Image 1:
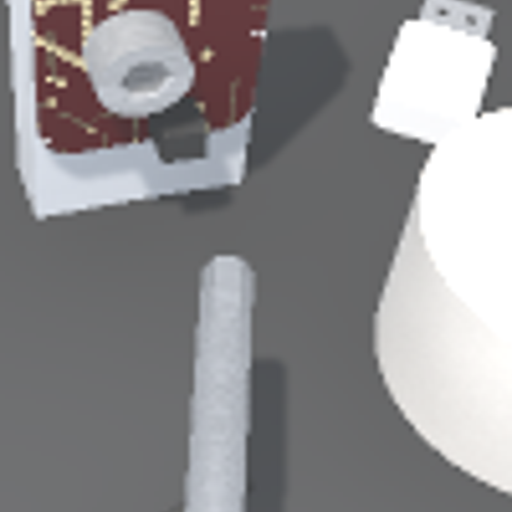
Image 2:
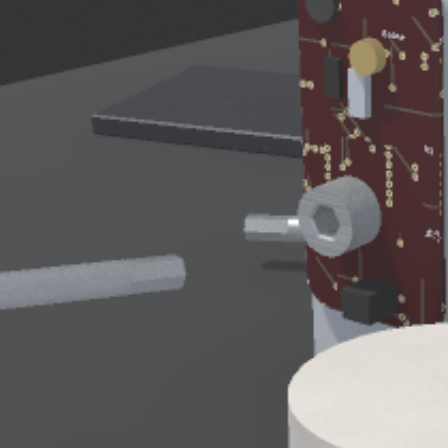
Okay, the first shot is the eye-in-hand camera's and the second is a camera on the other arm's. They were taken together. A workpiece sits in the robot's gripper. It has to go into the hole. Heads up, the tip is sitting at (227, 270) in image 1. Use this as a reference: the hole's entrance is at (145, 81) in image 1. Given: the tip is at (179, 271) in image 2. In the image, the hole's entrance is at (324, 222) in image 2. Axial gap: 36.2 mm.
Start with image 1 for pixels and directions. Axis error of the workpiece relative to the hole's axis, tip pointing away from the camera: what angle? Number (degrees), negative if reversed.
12
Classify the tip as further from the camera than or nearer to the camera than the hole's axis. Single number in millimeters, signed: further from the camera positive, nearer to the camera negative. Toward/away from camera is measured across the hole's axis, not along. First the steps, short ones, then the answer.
Image 1: tip at (227, 270), hole at (145, 81)
Image 2: tip at (179, 271), hole at (324, 222)
Let g be the gap along the axis, d the offset away from image 1's camera, and s the offset to the right in image 1
s ≈ 0.4 mm
In image 1 it looks 24.3 mm out along the axis: 0.71 g + 0.71 d = 24.3
In image 2 it looks -1.7 mm across the axis (down is positive): 0.98 d + 0.18 s = -1.7
Solving: g = 36.0 mm, d = -1.8 mm
So: -1.8
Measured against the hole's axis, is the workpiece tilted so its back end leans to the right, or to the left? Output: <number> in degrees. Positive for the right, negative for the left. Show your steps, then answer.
Tip at (227, 270)
30 mm back along its center line: (216, 470)
If it were straight, that would be at (310, 483)
The difference has a component of 81.8 px to the left
At about 9.68 px/mm, that's 81.8 / 9.68 = 8.5 mm
Its back end leans asin(8.5 / 30) = 16° that way, so its tip points to the right
So: -16
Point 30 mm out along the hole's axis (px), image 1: (212, 241)
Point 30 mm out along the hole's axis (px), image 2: (207, 271)
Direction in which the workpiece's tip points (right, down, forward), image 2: [0.89, -0.11, 0.45]
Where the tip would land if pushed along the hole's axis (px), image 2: (323, 212)
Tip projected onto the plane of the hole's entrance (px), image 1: (145, 71)
